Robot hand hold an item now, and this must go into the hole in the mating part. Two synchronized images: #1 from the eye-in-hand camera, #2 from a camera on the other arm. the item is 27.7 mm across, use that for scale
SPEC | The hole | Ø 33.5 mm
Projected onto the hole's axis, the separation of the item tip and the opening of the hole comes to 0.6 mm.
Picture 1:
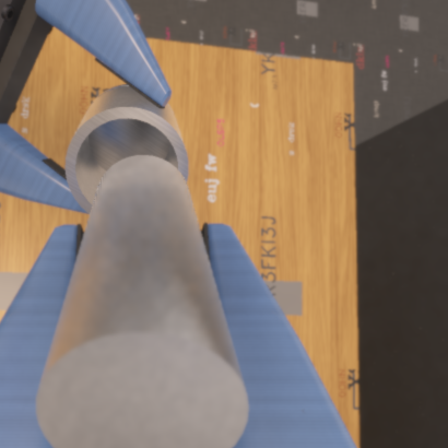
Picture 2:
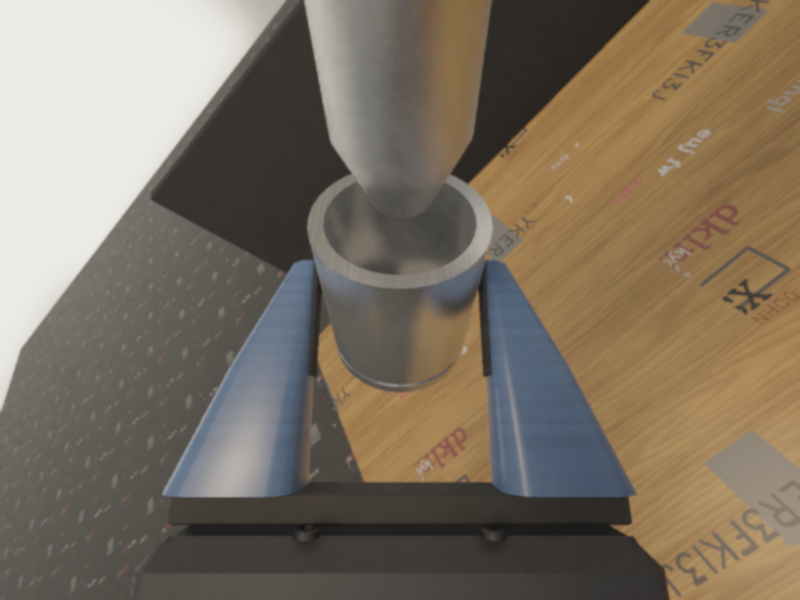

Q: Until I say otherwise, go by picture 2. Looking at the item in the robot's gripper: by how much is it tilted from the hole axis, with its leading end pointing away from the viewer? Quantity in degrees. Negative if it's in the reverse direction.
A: +1

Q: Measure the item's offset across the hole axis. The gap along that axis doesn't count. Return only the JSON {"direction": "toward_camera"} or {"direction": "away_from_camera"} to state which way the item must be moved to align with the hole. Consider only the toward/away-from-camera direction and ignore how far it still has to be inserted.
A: {"direction": "toward_camera"}

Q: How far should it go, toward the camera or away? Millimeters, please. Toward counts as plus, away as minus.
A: +7 mm

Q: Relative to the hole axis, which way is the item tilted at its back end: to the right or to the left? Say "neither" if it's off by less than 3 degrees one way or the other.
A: neither

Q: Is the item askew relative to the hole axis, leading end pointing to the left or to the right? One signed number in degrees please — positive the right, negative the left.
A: +1
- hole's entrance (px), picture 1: [126, 171]
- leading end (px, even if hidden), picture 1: [142, 183]
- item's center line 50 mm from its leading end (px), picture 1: [142, 255]
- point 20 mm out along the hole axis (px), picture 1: [124, 194]
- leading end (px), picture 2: [402, 196]
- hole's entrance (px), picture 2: [399, 217]
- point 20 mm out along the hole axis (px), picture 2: [399, 130]
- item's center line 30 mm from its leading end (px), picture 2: [399, 50]
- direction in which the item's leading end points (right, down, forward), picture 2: [0.02, 0.59, 0.81]
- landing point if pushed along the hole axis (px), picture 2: [402, 198]
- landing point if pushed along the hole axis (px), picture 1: [142, 183]
